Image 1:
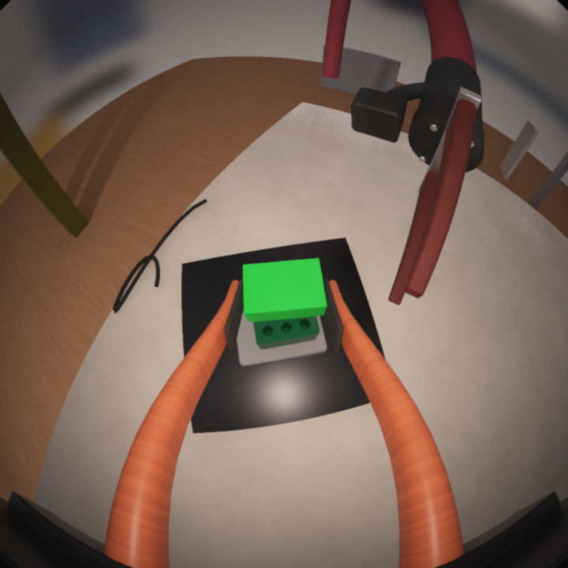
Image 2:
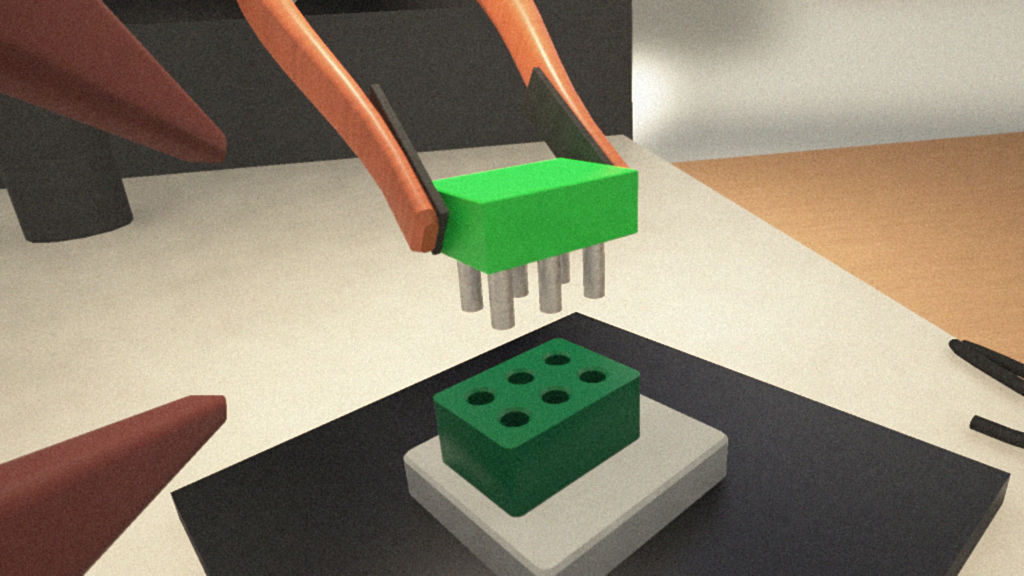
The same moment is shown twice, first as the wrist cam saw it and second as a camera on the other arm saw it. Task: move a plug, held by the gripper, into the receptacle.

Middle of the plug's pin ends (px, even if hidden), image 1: x=284, y=305
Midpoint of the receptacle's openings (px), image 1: x=284, y=317
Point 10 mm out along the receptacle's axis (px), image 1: x=284, y=312
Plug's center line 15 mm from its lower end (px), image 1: x=283, y=294
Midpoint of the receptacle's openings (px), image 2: x=537, y=385
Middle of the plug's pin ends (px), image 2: x=534, y=301
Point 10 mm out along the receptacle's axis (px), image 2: x=534, y=346
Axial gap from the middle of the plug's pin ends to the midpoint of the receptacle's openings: 21.1 mm
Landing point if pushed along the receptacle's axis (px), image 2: x=540, y=385
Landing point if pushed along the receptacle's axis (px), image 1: x=284, y=317

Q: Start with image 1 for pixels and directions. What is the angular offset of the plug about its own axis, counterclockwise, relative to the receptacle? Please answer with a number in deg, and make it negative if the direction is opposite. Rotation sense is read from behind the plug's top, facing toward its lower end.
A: -5.4

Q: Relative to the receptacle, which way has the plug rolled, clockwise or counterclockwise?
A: Clockwise

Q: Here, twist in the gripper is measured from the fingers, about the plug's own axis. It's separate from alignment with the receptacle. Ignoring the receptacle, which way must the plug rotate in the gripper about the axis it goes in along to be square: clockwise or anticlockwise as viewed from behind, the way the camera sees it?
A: clockwise

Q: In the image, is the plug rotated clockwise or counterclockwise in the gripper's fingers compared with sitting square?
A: counterclockwise

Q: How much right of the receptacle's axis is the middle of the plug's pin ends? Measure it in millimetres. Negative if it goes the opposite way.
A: -0.3

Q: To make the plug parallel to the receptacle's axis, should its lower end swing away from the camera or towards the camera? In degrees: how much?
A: 0.4° towards
